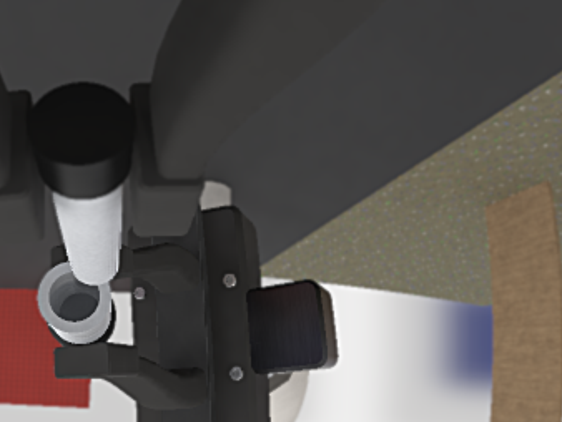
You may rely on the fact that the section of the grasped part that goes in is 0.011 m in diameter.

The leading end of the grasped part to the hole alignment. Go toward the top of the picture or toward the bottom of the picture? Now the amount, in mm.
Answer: 7 mm down
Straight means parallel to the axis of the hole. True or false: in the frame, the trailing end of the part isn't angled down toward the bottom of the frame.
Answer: True
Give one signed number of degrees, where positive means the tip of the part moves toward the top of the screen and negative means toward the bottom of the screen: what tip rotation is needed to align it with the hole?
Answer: 4.2
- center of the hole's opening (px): (74, 296)
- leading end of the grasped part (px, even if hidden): (94, 263)
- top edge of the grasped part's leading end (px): (94, 242)
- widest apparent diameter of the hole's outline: 51 px
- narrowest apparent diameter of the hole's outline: 50 px
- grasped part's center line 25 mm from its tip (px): (90, 217)
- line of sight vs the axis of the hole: 11.8°
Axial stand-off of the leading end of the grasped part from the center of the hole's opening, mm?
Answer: Unclear when looking along the axis: roughly 0 to 6 mm. A side view would help.
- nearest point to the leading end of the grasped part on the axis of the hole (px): (74, 295)
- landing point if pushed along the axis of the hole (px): (95, 264)
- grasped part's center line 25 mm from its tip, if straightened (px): (90, 226)
